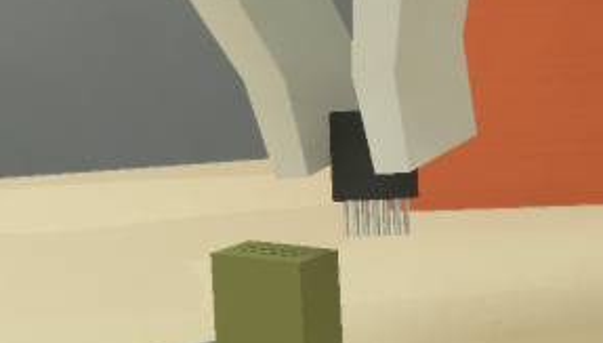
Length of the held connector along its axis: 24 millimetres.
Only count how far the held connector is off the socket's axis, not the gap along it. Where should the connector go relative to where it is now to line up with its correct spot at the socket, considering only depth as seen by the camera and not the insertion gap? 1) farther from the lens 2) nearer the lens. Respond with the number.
1
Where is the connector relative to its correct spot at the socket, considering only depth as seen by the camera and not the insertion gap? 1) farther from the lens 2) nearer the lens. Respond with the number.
2
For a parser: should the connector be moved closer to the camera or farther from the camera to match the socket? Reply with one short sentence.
It should be moved farther from the camera.
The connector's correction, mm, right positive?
-19.7 mm
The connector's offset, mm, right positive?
19.7 mm
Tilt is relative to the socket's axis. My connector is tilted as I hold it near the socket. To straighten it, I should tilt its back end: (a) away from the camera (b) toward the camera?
b
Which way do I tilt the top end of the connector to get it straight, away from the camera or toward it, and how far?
Toward the camera, 11 degrees
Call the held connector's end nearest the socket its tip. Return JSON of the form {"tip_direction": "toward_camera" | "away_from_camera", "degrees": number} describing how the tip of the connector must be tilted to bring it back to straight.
{"tip_direction": "away_from_camera", "degrees": 11}
